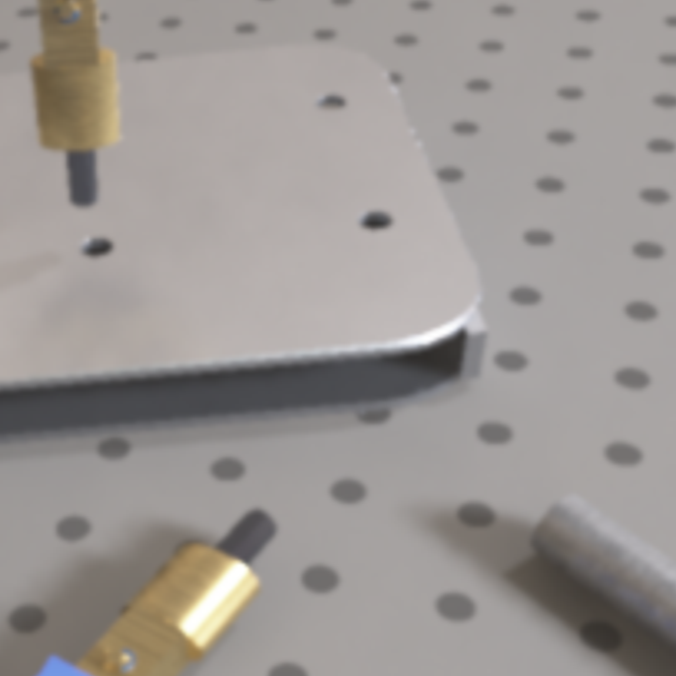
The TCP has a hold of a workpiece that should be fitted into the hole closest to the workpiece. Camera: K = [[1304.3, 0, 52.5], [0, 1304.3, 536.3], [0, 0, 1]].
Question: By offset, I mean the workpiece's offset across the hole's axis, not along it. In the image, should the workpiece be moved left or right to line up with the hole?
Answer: Right

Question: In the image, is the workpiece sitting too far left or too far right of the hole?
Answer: Left

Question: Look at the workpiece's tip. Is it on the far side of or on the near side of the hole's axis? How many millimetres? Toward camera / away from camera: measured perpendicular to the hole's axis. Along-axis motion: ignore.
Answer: 0.0 mm

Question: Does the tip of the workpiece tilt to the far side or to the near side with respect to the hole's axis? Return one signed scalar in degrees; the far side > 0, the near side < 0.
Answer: 0

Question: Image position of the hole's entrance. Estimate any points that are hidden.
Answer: (96, 246)

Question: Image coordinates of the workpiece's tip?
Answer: (84, 199)

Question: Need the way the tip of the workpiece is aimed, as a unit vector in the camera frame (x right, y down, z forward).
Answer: [0.09, 0.70, 0.71]

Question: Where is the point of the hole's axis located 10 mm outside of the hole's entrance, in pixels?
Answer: (92, 194)

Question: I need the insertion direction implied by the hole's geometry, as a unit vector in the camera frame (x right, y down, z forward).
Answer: [0.09, 0.70, 0.71]

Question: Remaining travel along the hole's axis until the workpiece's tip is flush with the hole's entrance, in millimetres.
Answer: 9.3 mm

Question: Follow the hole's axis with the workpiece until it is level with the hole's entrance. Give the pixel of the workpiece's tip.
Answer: (88, 247)

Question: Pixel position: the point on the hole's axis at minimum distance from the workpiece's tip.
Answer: (92, 198)
